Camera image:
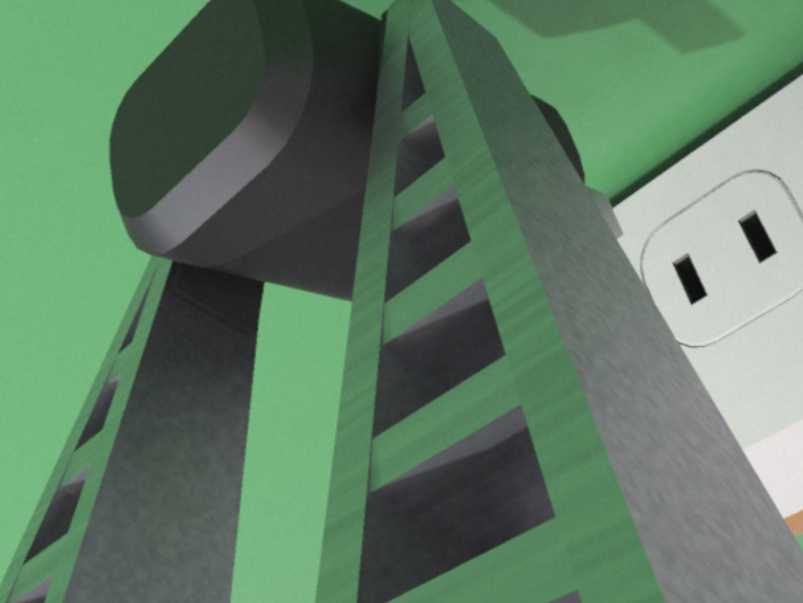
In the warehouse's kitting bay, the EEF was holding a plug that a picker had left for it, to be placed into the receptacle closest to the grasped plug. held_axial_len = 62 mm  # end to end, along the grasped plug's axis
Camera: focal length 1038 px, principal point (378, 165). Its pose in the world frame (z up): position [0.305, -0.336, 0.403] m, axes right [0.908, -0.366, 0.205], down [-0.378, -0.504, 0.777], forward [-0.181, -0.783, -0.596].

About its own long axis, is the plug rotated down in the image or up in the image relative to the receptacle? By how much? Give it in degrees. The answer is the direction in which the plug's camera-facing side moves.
0.5 degrees down
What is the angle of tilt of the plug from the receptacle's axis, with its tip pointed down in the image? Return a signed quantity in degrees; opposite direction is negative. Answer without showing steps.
-1.0
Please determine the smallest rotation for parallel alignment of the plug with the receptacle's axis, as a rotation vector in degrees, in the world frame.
[-3, -1, 1]
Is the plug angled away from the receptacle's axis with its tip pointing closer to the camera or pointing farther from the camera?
farther
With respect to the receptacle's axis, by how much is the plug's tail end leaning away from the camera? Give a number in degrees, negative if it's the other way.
-2.8
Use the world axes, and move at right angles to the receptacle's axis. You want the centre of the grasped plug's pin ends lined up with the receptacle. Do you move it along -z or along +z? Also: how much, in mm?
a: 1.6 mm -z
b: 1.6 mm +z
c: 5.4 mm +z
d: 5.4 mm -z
d
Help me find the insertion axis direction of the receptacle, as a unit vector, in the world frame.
[0.44, -0.90, 0.00]
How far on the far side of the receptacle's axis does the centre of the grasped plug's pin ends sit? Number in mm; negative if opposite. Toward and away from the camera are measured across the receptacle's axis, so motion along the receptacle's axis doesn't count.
-2.1
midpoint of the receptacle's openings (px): (722, 257)
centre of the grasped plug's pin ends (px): (574, 243)
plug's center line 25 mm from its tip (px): (448, 198)
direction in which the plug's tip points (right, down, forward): [0.71, 0.26, 0.66]
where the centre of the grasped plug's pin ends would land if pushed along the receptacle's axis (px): (718, 299)
